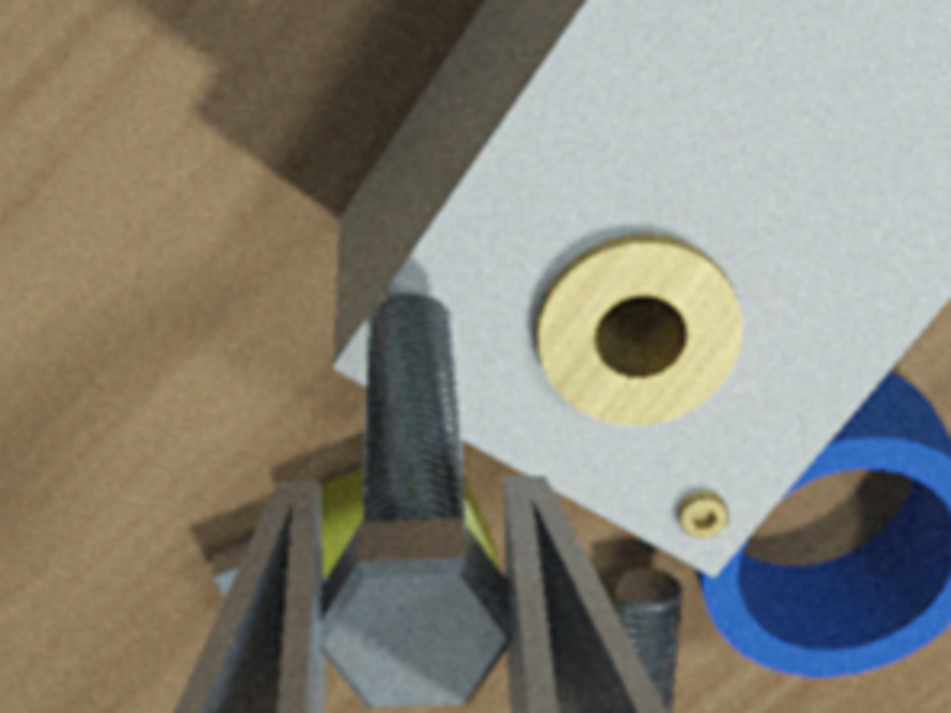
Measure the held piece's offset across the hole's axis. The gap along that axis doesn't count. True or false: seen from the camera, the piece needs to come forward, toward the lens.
False
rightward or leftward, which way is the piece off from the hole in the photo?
leftward
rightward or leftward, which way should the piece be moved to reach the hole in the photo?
rightward
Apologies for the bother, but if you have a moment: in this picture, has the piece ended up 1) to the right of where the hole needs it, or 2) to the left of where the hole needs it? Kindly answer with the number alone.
2
